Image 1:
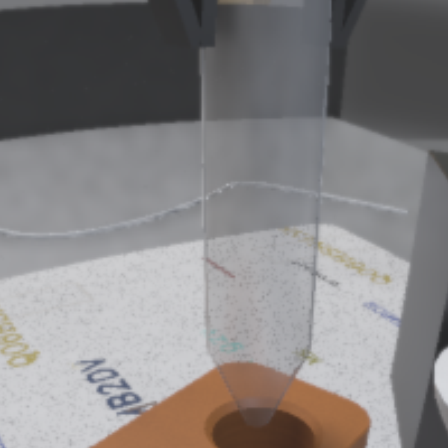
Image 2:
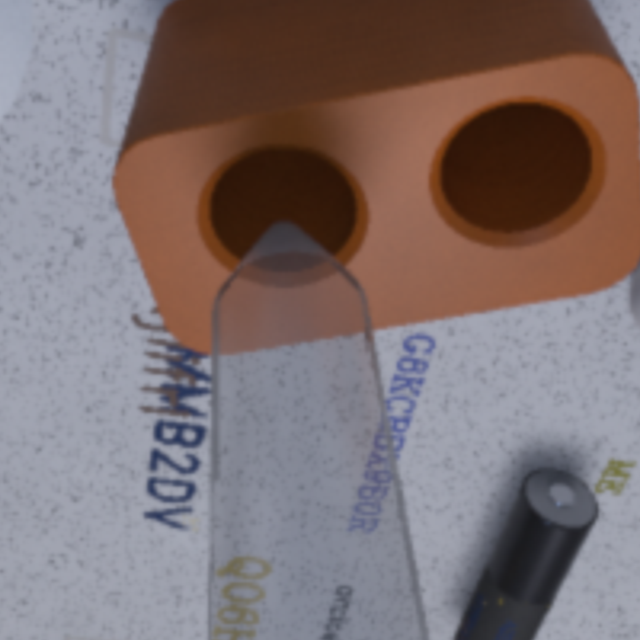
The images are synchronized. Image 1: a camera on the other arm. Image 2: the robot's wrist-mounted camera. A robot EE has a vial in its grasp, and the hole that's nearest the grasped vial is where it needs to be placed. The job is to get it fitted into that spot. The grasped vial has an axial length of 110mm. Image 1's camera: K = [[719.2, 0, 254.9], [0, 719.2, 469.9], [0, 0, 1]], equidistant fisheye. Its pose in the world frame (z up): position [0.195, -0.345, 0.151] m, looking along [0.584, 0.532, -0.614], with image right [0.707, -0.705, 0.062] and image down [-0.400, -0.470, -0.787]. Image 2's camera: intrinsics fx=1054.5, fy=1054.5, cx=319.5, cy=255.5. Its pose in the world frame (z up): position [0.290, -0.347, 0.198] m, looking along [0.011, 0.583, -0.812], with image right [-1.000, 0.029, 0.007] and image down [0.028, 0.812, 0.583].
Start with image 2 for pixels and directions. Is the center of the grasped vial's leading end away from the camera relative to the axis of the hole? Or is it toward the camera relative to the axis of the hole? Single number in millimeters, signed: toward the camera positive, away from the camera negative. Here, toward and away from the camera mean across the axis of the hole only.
-2
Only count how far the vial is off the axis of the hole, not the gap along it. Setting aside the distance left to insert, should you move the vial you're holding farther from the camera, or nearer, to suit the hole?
Nearer
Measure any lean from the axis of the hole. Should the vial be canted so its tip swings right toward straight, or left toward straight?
Right
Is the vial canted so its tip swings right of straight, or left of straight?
Left
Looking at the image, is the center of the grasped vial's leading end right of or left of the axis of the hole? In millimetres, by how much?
0 mm
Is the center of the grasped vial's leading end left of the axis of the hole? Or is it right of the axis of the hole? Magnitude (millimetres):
0 mm
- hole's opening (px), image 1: [264, 429]
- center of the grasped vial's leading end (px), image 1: [257, 419]
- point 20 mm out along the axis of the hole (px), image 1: [270, 353]
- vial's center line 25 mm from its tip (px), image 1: [259, 325]
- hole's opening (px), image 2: [283, 219]
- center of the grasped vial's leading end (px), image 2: [283, 236]
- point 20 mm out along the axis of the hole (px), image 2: [280, 295]
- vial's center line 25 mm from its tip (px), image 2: [292, 336]
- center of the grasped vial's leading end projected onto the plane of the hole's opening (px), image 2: [283, 231]
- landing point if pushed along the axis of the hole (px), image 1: [256, 424]
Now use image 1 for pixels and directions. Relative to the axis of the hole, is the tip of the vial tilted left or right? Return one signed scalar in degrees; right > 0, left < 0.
2
